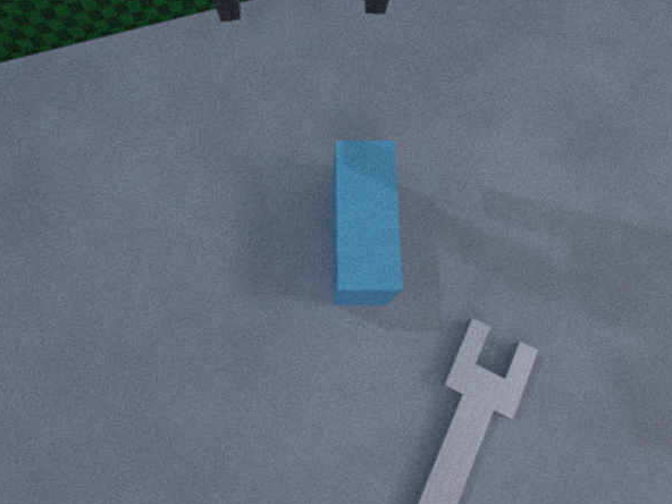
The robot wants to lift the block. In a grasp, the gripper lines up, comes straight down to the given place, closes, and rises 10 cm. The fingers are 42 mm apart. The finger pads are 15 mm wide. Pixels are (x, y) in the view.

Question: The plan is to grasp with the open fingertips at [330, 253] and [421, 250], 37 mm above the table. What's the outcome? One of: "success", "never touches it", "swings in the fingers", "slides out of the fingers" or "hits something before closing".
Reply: success
